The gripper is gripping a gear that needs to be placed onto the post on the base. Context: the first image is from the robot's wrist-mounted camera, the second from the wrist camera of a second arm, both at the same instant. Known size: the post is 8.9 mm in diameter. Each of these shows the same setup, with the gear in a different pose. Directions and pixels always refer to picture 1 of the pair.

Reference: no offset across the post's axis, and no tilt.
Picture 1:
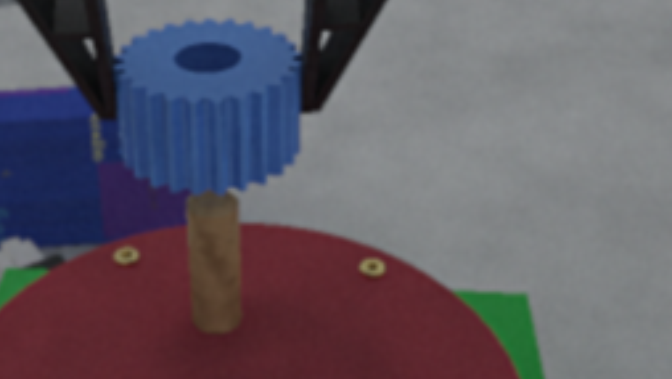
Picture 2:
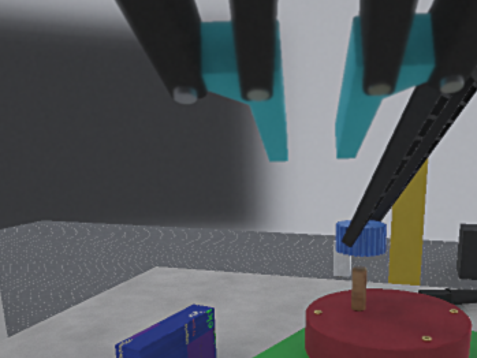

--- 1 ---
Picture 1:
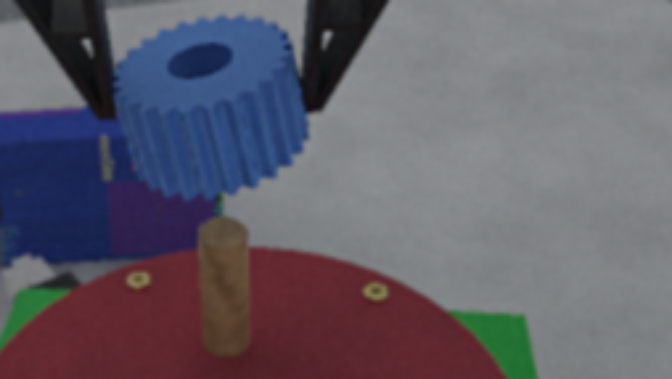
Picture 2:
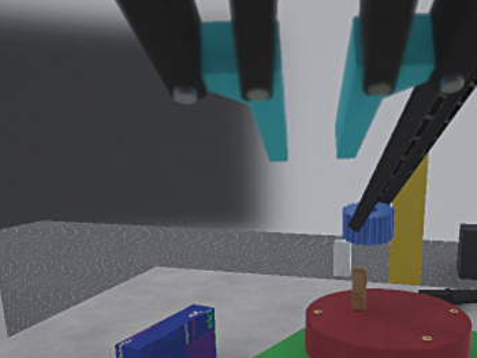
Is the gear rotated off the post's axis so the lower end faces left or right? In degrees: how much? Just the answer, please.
11° right

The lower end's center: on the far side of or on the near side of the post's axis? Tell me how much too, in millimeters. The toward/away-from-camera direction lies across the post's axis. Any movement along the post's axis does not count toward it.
4.1 mm to the near side

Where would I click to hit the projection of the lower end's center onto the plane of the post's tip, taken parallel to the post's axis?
(224,240)

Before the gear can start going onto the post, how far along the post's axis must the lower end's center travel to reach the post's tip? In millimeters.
19.4 mm

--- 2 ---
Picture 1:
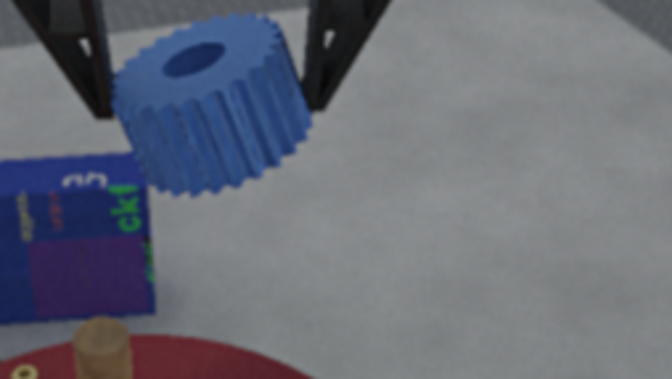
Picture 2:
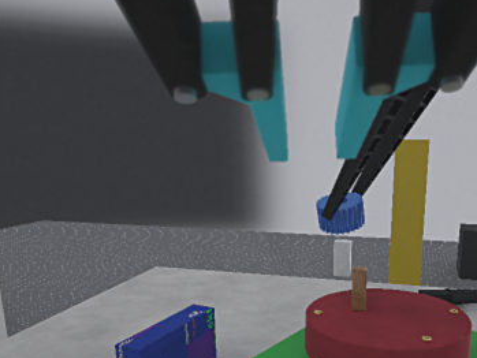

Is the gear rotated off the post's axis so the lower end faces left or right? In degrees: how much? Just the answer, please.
18° right

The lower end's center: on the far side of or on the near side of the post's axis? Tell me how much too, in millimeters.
19.1 mm to the far side

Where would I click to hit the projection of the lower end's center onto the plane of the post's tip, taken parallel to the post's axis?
(230,248)

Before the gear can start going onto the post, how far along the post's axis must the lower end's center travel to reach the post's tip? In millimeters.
21.1 mm

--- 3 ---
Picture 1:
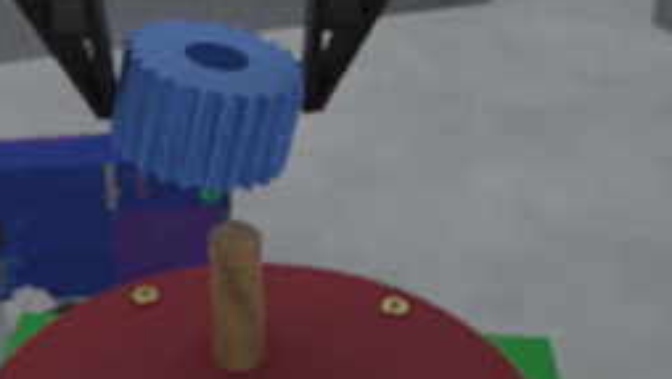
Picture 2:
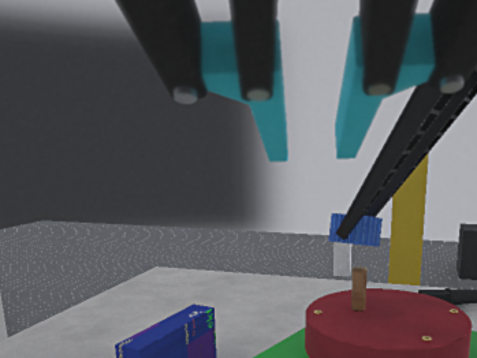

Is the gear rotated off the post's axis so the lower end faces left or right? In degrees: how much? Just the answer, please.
13° left

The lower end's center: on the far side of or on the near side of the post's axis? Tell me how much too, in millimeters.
2.1 mm to the far side

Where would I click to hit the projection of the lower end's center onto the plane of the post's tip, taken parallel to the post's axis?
(201,224)

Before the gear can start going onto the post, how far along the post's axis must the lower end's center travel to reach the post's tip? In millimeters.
15.1 mm

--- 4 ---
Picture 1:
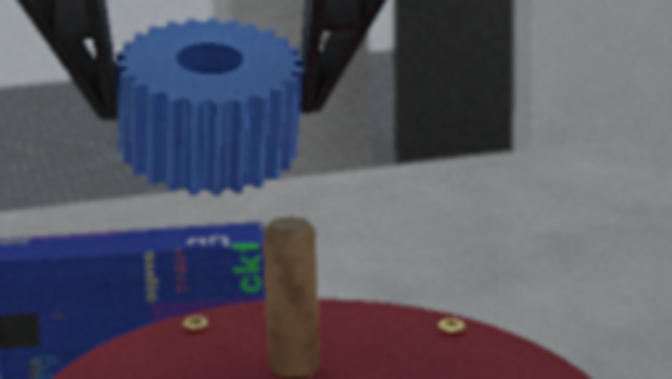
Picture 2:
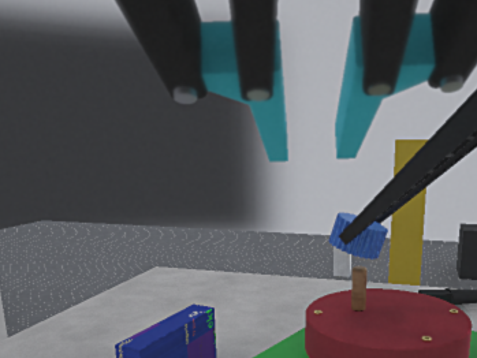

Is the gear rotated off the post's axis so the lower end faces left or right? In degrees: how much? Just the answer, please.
4° left

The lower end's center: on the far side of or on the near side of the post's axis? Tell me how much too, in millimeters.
0.8 mm to the near side

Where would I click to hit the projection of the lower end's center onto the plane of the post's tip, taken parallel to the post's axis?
(211,227)

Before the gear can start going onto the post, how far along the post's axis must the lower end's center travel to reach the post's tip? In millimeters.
14.2 mm
